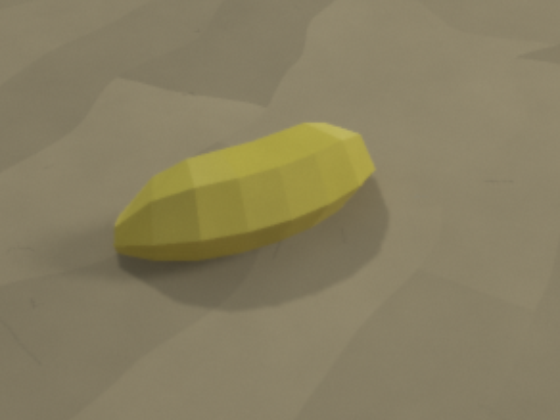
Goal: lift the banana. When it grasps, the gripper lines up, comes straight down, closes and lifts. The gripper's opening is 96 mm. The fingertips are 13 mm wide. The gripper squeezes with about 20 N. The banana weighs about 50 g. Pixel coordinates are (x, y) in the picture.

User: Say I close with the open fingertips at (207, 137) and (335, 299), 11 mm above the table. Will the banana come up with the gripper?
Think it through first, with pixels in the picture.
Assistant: Way in: clear.
The fingers overlap it by 18 mm from their tips.
Width at the pads: 34 mm
Once gripped, the pads press on it about 5° from head-on.
Weight: about 50 g
Center of mass: (260, 190), 3 mm horizontally from the middle of where it's gripped
The pads can hold that.
Answer: Yes.
